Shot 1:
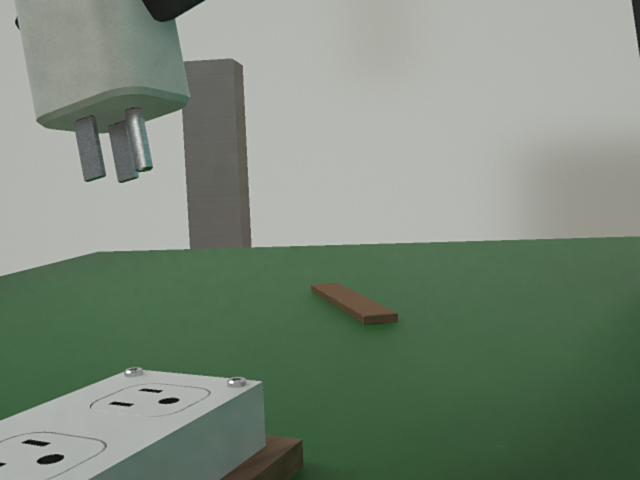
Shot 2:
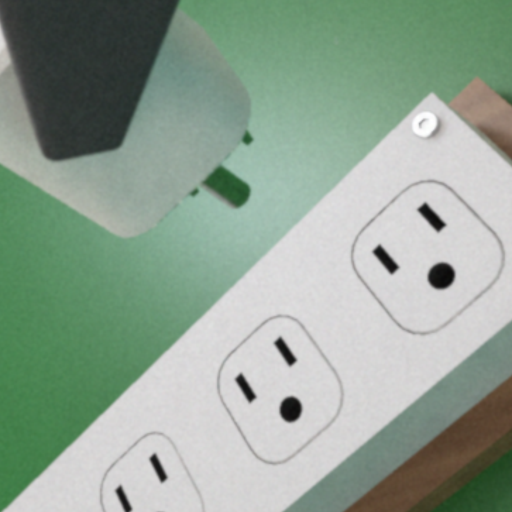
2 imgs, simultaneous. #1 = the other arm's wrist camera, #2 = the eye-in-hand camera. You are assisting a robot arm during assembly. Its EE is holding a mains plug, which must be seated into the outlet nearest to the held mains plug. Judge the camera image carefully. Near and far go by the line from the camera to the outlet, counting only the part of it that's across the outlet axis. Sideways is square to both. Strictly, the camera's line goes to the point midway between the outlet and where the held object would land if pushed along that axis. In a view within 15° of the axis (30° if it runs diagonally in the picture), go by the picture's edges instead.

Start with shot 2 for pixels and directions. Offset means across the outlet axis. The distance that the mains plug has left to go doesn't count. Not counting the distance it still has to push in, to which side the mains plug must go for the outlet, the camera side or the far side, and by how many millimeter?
To the camera side, 1 mm.
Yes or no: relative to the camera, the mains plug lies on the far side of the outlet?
Yes
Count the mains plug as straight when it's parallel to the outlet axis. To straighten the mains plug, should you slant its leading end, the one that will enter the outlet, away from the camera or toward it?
away
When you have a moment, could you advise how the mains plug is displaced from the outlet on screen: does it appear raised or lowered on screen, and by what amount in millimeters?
Lowered, 4 mm
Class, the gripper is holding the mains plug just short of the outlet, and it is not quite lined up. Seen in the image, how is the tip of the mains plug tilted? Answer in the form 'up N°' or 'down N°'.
down 6°
